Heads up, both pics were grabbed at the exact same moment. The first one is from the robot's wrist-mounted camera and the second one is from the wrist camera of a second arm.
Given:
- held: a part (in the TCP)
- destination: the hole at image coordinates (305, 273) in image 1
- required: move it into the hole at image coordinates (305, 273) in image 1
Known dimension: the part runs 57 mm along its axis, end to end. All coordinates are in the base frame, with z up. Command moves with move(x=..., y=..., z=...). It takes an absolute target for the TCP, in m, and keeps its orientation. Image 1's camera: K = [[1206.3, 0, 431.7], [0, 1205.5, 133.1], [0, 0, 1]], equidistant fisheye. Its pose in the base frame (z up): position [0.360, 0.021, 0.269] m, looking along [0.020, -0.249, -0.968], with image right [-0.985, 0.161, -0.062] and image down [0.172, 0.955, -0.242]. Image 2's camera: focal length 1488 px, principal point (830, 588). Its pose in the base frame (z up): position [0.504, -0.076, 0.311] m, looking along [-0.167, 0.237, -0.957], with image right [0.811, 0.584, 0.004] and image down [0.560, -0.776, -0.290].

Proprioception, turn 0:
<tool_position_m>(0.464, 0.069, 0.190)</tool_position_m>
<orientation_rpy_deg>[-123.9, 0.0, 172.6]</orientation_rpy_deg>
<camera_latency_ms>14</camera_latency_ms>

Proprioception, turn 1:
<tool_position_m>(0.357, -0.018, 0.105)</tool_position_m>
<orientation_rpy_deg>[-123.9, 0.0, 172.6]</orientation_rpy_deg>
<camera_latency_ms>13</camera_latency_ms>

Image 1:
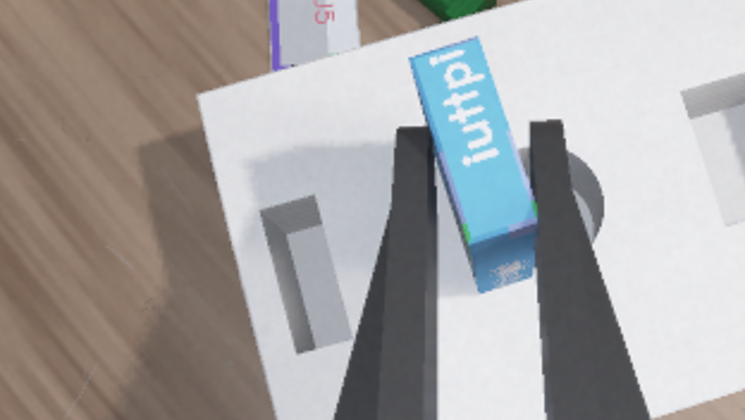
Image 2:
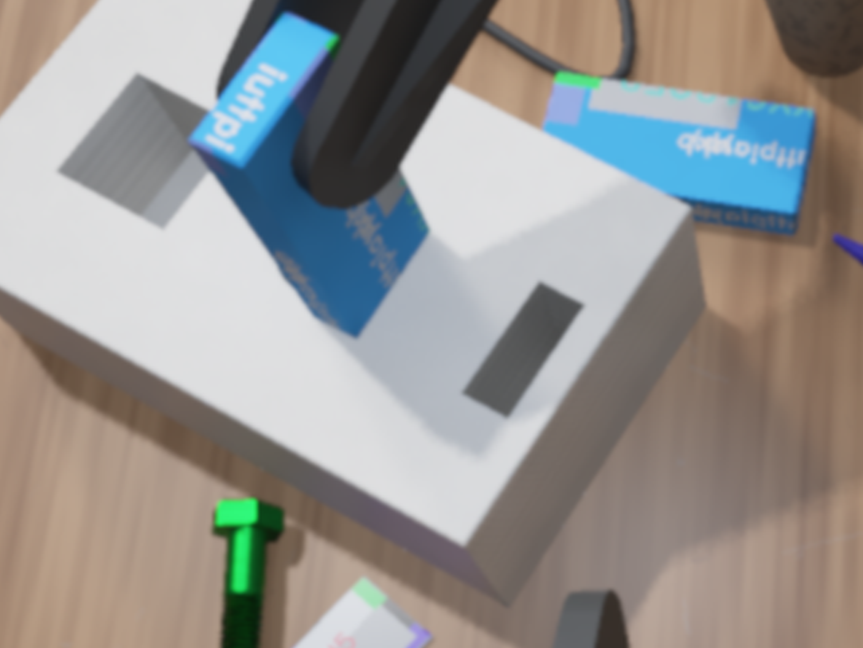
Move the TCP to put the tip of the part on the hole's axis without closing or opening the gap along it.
move(x=0.389, y=-0.013, z=0.105)
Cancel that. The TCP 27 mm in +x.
move(x=0.384, y=-0.018, z=0.105)
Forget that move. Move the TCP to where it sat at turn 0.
move(x=0.464, y=0.069, z=0.190)
